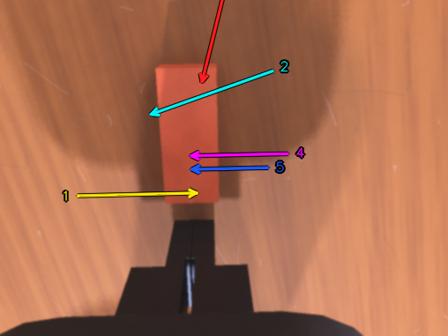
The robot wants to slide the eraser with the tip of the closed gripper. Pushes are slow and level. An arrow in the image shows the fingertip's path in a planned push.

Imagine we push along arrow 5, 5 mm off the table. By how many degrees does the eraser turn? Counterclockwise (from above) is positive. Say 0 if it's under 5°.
-31
